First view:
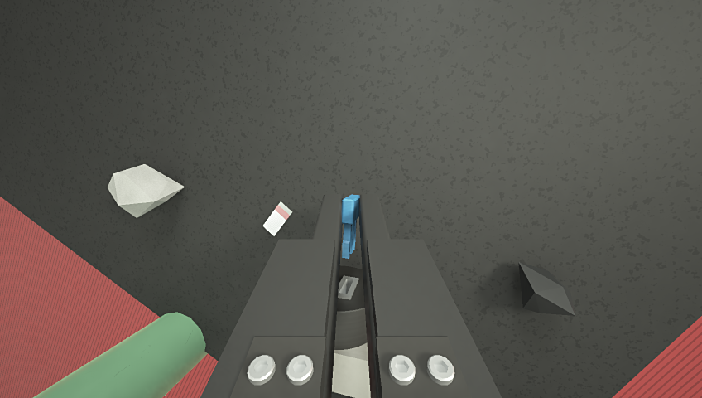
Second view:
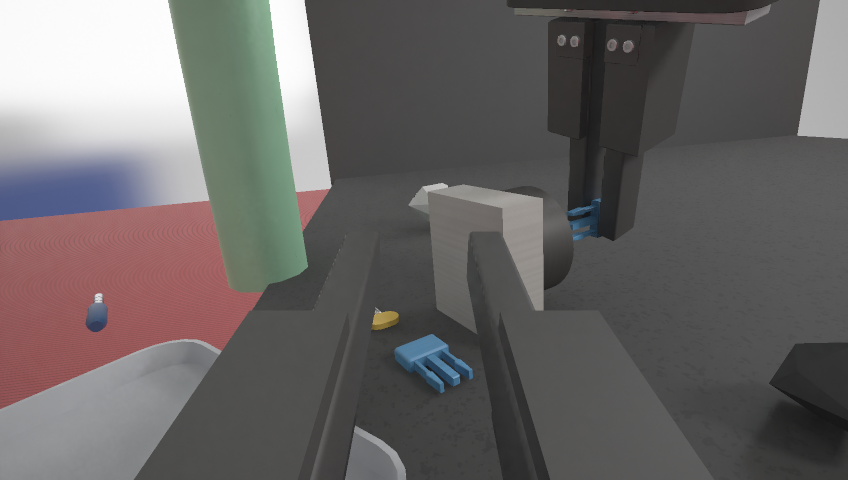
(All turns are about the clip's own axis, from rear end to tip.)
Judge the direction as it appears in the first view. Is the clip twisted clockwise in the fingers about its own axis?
Yes

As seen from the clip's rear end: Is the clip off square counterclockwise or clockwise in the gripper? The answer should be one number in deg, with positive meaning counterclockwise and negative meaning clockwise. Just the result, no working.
-13.0

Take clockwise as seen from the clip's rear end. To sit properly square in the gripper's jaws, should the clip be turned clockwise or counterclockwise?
Counterclockwise

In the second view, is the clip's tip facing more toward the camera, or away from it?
Toward
